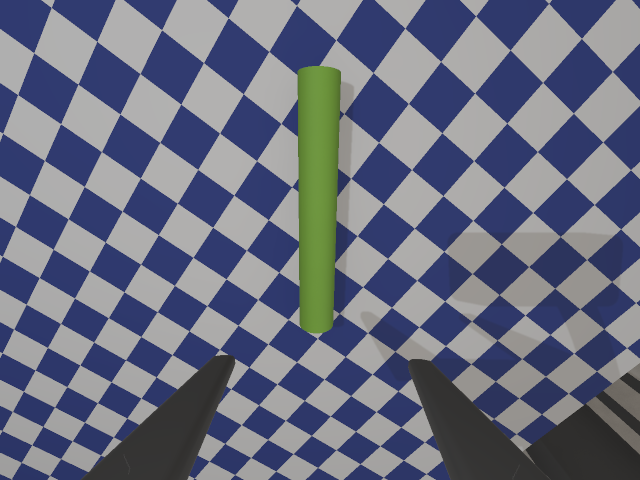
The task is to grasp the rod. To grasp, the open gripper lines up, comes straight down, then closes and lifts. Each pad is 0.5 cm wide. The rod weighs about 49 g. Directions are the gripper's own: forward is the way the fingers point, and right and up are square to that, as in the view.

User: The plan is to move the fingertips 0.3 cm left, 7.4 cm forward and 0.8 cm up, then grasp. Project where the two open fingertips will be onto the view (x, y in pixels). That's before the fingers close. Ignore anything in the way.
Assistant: [269, 252] and [364, 254]

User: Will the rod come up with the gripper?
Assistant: No

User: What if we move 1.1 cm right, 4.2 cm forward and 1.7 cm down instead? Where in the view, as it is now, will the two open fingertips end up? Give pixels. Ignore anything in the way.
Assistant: [289, 328] and [402, 330]

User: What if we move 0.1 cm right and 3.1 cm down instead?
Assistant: [243, 437] and [400, 441]

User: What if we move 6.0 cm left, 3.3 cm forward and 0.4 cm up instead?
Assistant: [112, 293] and [238, 295]

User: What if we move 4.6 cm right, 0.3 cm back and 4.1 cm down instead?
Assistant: [380, 473] and [538, 478]

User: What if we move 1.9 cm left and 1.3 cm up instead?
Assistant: [166, 320] and [346, 324]

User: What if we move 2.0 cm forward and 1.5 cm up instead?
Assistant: [248, 286] and [396, 288]

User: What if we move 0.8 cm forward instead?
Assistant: [242, 344] and [401, 347]
